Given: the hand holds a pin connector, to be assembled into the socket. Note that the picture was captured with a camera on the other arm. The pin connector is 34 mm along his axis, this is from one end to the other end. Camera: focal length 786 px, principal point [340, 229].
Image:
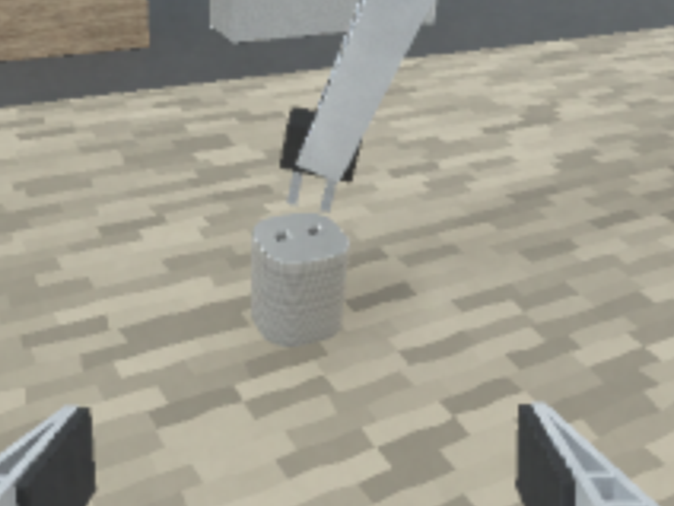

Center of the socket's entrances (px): [298, 232]
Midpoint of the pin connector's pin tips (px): [308, 205]
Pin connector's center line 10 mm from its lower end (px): [313, 182]
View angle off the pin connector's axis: 55.2 degrees
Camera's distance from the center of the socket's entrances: 26.9 cm
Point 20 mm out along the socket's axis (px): [301, 180]
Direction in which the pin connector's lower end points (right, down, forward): [-0.19, 0.79, 0.59]
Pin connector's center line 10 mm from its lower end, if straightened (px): [310, 180]
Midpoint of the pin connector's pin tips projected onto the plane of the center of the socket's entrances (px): [308, 211]

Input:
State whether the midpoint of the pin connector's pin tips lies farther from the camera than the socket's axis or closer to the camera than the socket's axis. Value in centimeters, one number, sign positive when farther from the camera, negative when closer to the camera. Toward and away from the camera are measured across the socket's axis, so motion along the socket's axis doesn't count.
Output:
1.5

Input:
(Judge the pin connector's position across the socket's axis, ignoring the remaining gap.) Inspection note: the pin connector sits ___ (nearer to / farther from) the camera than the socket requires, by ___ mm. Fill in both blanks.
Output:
Farther from, 15 mm

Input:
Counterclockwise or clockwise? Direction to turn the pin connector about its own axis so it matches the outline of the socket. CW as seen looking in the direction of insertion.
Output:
Counterclockwise

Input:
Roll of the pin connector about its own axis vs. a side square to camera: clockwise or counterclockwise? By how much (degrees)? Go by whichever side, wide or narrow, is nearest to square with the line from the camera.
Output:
Unclear from this view: somewhere between 7.0 degrees clockwise and 24.0 degrees counterclockwise. I'd look again from closer, or from another side.

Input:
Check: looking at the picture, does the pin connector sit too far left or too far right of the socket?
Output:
Too far right

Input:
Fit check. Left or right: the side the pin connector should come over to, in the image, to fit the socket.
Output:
Left
